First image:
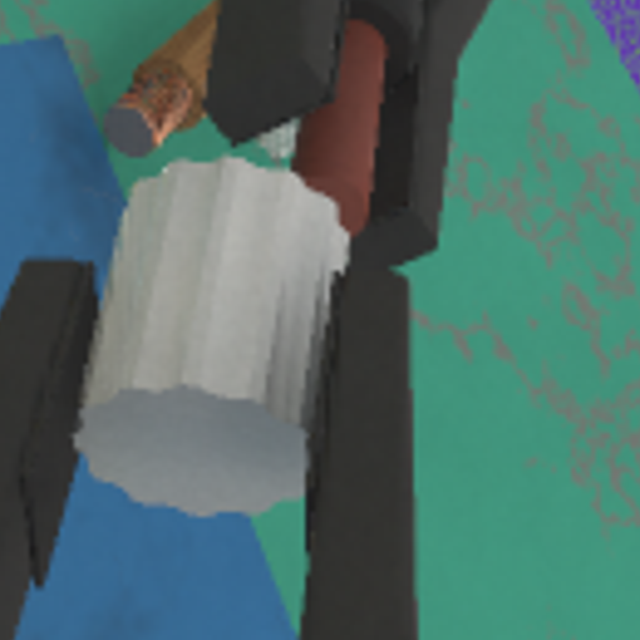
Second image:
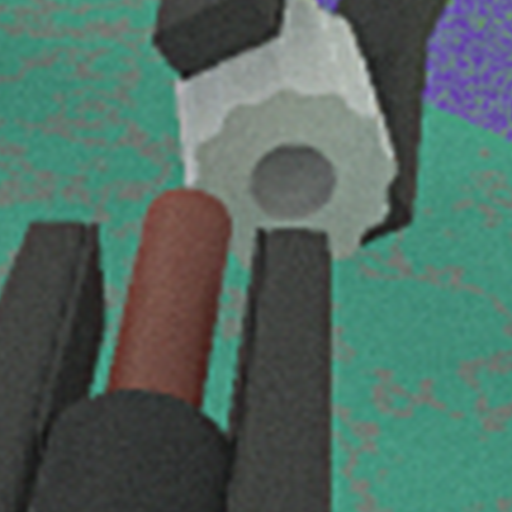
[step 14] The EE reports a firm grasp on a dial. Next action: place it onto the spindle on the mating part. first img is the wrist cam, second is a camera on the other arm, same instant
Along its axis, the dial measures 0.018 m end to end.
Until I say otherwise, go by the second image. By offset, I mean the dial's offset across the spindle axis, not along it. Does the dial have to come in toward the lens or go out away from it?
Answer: in
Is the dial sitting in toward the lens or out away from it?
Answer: out
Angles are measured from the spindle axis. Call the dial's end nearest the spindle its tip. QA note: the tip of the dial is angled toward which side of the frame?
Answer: Right
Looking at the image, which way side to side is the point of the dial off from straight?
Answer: Right
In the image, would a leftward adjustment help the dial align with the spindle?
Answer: Yes
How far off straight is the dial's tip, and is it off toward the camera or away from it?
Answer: 11°, toward the camera
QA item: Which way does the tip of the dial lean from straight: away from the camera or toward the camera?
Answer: The tip leans 11° toward the camera.
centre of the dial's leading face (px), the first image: [235, 227]
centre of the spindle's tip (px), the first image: [325, 210]
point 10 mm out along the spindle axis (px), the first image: [313, 298]
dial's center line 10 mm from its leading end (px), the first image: [214, 346]
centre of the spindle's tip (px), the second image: [189, 222]
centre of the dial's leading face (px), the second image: [292, 182]
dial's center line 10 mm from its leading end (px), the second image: [279, 120]
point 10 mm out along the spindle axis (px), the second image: [205, 138]
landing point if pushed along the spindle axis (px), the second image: [283, 252]
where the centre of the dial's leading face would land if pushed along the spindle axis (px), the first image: [249, 158]
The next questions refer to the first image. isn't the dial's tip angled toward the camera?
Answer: yes
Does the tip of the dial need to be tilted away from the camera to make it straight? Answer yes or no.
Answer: yes
